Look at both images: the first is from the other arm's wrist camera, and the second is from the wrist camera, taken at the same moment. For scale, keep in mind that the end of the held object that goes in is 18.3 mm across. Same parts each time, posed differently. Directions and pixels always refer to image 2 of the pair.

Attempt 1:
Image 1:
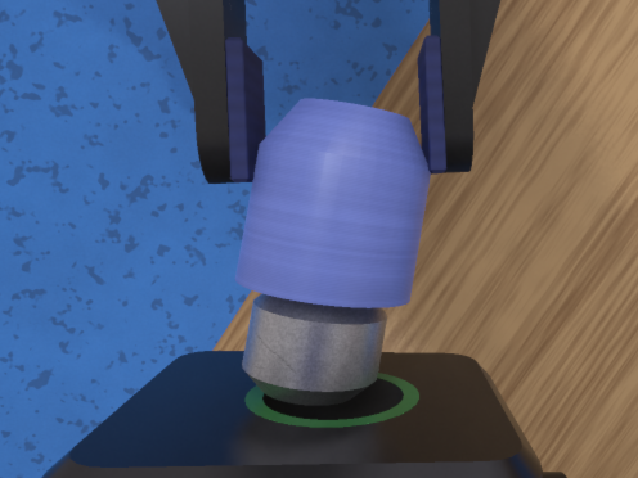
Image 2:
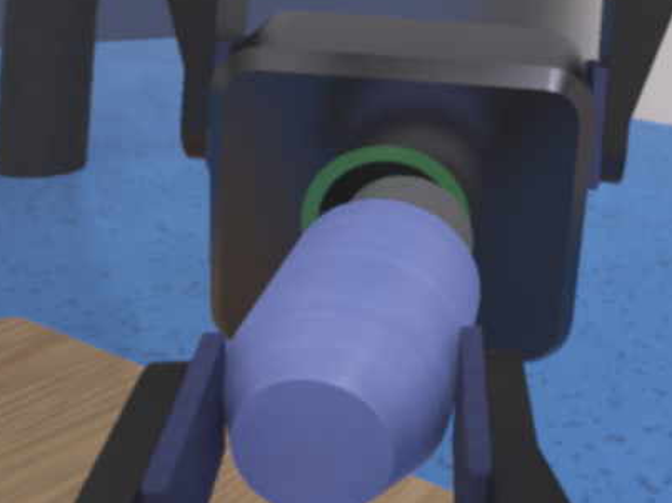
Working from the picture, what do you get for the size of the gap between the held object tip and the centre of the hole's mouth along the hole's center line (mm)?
1

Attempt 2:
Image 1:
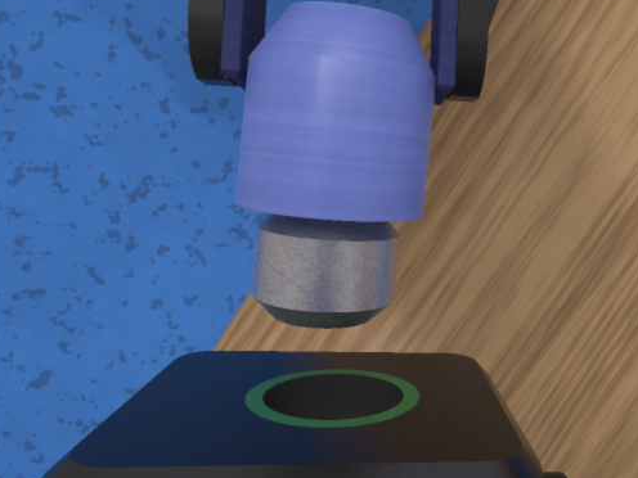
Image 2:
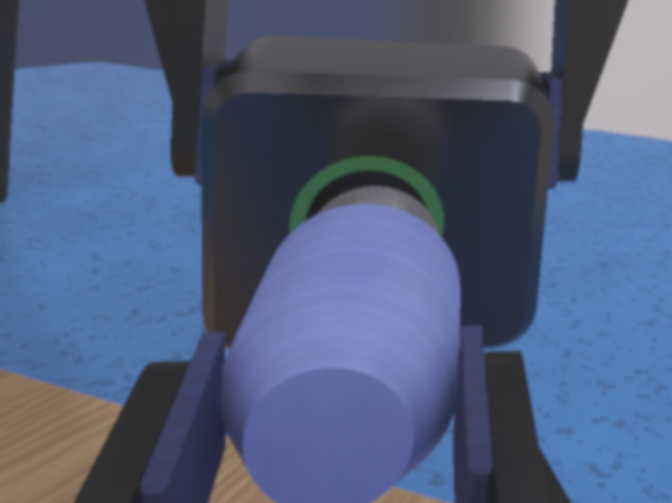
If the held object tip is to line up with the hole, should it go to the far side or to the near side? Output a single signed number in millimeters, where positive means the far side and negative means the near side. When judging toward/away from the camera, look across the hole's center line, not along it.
5
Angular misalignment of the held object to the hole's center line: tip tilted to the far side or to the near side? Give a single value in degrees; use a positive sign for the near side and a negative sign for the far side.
-3.2
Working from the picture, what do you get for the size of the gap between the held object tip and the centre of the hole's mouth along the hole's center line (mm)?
12

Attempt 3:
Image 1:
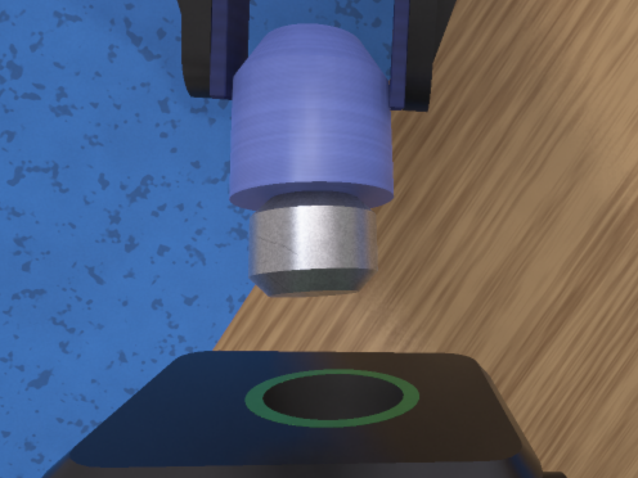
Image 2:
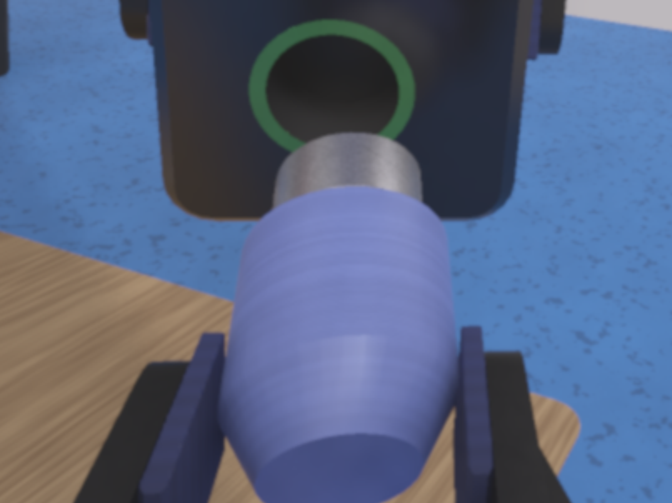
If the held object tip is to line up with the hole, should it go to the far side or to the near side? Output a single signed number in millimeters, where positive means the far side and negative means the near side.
-3
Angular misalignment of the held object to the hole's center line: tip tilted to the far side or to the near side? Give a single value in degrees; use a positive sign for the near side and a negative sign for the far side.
12.2
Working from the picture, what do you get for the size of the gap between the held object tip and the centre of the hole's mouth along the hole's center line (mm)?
13

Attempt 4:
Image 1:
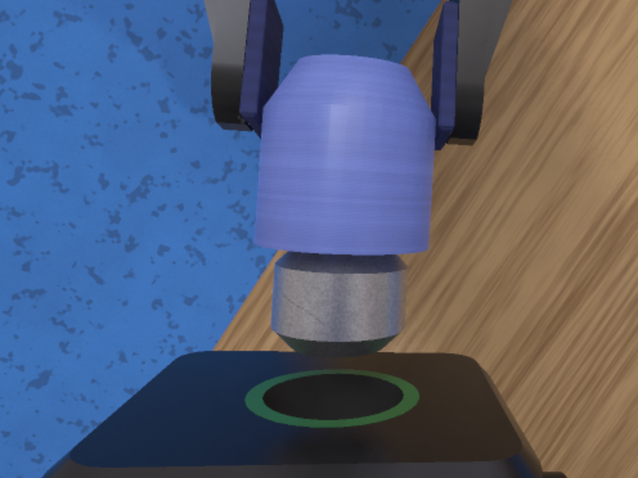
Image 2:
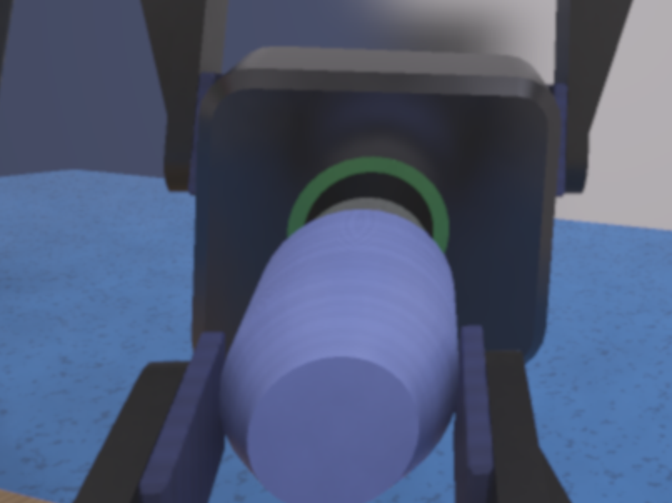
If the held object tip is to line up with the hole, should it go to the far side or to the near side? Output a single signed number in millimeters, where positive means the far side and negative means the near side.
0
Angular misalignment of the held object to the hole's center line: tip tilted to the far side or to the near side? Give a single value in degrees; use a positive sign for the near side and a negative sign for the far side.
-0.1
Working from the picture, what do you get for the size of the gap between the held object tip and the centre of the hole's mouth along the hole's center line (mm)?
7

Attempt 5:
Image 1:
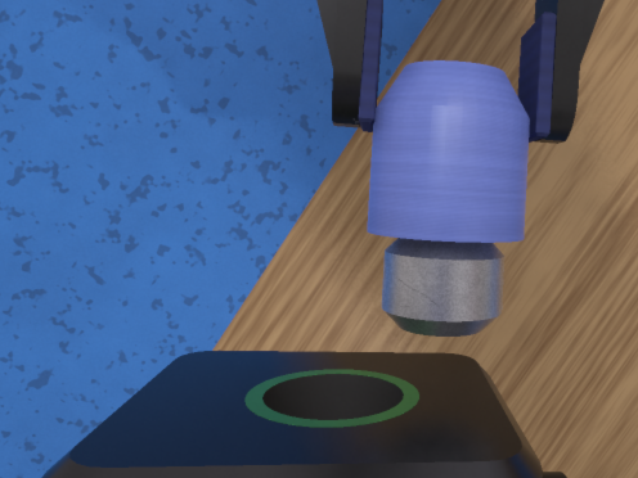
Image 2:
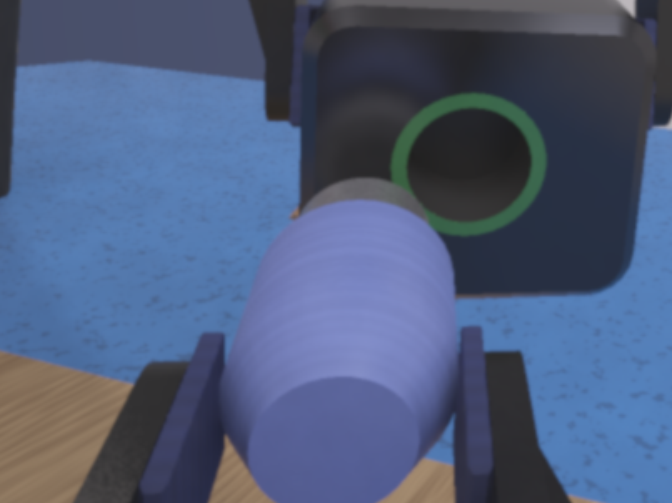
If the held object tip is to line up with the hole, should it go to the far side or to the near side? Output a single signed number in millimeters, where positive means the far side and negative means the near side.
-5
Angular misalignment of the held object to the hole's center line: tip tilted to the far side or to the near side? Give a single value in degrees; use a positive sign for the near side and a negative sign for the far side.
0.0
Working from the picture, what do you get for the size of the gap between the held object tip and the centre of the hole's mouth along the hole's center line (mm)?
8

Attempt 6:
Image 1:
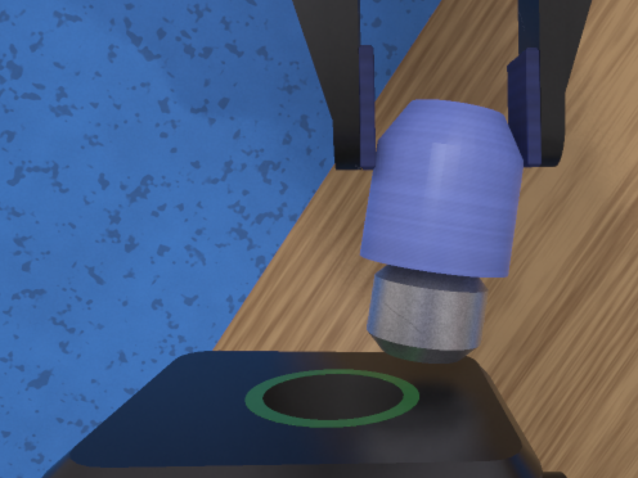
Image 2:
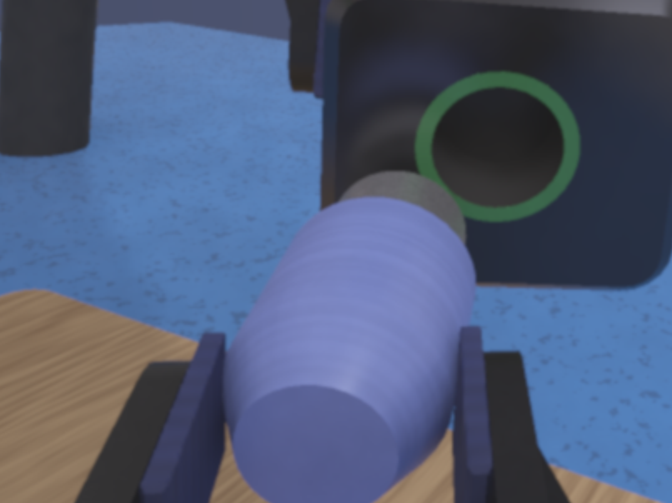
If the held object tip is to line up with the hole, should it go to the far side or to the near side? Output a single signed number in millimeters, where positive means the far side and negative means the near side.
-10
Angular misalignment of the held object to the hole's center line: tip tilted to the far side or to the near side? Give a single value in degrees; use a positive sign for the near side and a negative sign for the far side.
1.3
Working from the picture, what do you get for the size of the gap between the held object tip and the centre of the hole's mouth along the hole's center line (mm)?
3
